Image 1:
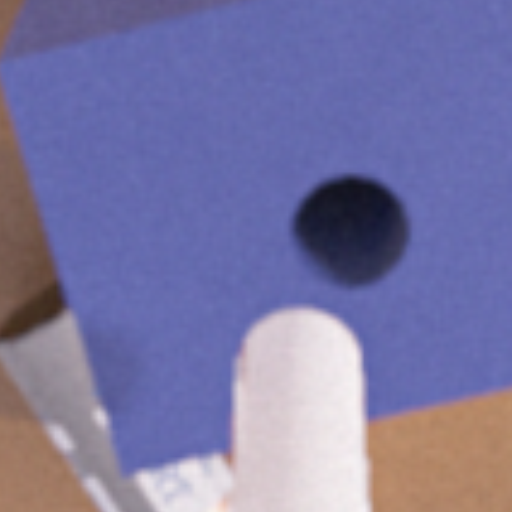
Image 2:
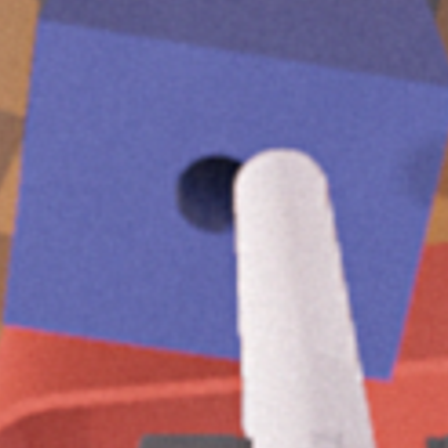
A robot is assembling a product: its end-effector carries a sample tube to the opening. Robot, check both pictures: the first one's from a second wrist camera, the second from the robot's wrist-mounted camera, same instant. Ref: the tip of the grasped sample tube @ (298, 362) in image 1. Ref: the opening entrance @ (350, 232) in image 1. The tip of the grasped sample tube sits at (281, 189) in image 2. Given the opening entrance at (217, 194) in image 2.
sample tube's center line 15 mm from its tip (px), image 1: (297, 430)
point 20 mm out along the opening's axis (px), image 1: (360, 306)
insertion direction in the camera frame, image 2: [-0.02, -0.41, 0.91]
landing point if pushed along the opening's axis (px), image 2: (279, 154)
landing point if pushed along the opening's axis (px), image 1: (296, 315)
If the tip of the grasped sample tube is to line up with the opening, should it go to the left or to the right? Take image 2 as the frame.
left
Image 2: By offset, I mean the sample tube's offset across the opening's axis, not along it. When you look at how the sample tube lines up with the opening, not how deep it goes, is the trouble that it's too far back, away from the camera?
No
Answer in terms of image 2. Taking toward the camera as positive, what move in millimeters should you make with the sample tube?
-6 mm
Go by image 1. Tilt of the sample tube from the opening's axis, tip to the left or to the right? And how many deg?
2 deg right
